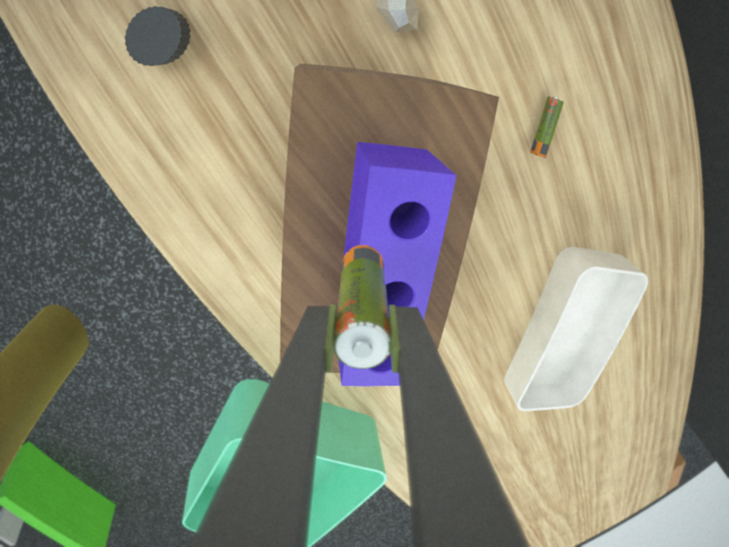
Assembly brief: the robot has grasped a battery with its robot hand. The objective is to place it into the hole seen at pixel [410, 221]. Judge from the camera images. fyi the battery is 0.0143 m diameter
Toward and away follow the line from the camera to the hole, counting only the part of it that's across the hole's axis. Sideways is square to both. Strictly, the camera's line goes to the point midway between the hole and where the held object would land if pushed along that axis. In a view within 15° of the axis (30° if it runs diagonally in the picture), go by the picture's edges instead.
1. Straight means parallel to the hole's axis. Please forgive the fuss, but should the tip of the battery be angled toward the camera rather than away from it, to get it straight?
Yes
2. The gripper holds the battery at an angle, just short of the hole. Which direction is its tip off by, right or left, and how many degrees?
Right, 5 degrees
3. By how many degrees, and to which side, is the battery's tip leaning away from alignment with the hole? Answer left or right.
5 degrees, right
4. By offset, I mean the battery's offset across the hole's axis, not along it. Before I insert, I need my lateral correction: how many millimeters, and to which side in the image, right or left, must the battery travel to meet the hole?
22 mm, right
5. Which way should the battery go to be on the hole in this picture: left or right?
right
